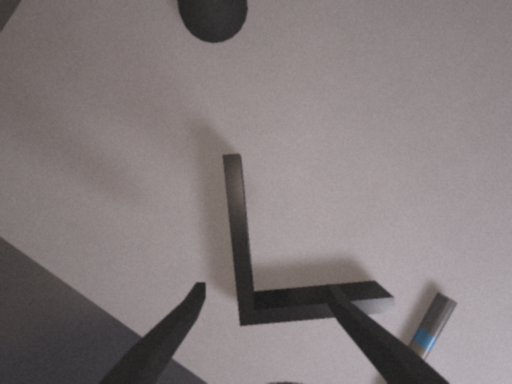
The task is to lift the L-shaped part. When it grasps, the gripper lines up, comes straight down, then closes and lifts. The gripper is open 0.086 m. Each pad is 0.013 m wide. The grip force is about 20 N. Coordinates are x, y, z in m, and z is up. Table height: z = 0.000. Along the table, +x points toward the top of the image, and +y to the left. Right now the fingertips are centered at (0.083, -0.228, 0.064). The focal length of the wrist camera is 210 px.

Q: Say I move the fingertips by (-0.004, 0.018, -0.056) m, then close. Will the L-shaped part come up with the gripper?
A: Yes

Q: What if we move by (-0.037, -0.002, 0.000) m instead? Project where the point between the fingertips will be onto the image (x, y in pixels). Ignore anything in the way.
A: (268, 340)

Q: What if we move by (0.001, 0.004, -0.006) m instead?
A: (260, 286)

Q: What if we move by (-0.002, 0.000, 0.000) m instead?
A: (265, 294)

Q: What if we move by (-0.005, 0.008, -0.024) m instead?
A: (255, 281)
